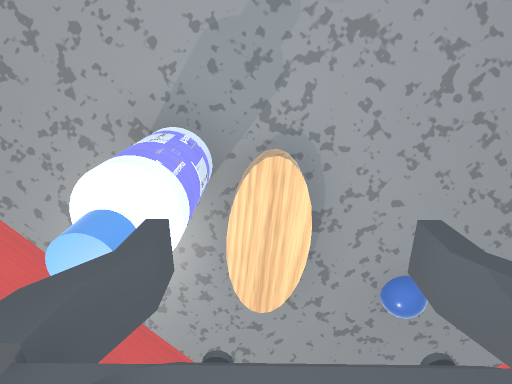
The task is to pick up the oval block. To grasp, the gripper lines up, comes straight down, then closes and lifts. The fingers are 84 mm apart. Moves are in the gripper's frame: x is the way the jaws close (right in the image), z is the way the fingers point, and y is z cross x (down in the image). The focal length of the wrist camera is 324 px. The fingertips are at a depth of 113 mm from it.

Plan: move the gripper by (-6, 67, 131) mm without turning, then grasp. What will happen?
It's held firmly, and lifts cleanly.
